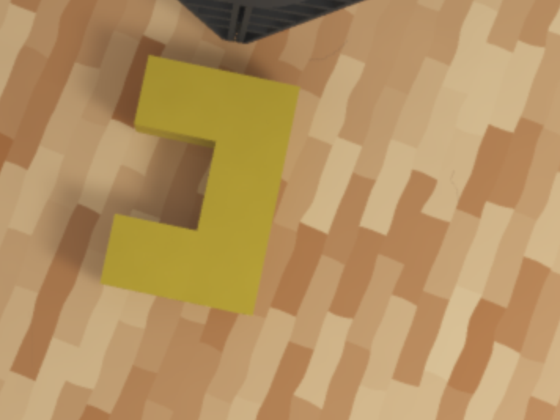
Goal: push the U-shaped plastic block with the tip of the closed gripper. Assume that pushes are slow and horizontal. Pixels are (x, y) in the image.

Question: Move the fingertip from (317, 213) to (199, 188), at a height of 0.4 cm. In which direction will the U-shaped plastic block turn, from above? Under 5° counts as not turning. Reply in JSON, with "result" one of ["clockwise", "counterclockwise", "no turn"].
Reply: {"result": "no turn"}
